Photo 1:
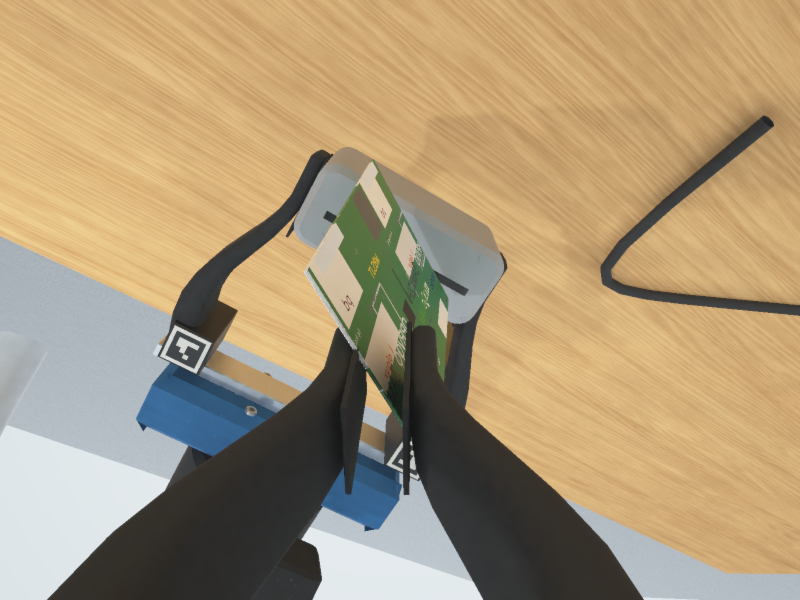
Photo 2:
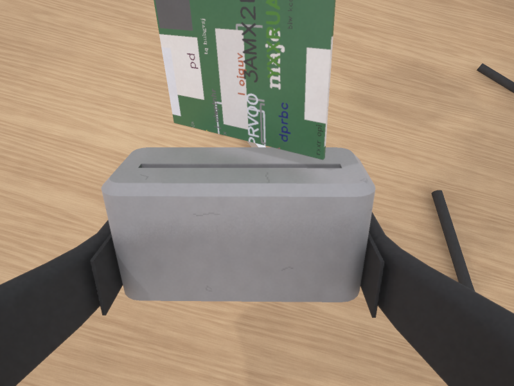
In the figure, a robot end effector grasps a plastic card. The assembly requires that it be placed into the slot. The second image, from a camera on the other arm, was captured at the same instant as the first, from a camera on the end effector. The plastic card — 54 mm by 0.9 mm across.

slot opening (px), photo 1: (397,254)
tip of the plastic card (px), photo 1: (411,232)
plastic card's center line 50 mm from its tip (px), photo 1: (395,301)
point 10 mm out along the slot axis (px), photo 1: (396,264)
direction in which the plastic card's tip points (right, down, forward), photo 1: [0.10, -0.45, 0.89]
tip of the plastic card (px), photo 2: (240,139)
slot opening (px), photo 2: (239,165)
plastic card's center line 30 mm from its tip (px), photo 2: (233,30)
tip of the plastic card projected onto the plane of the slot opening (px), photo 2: (241,152)
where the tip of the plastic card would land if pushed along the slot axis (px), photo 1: (412,229)
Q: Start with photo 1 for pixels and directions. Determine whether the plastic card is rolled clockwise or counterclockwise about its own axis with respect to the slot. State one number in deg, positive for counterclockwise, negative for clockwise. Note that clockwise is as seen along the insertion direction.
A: -33
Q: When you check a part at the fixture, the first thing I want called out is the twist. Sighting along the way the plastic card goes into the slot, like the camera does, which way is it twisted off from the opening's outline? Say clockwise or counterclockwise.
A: clockwise
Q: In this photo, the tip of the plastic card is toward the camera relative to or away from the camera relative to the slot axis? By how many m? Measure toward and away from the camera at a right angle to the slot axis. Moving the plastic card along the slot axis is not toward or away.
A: toward, 0.0095 m
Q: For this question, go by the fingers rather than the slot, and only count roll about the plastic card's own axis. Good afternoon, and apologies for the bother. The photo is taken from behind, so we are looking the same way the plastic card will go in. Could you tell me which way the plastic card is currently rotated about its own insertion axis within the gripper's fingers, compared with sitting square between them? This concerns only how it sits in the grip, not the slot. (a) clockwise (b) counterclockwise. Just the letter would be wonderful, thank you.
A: b
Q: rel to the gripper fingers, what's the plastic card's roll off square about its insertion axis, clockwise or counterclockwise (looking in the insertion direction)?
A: counterclockwise
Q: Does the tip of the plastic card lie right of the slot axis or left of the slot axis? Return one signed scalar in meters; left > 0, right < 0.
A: -0.0042
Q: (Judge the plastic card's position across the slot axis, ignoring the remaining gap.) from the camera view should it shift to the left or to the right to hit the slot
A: to the left
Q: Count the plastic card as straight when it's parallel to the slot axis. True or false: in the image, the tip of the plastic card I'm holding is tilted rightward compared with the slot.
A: True
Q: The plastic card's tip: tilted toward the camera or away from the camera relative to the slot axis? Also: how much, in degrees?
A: toward, 4°
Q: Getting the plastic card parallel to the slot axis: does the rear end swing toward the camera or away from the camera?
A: toward
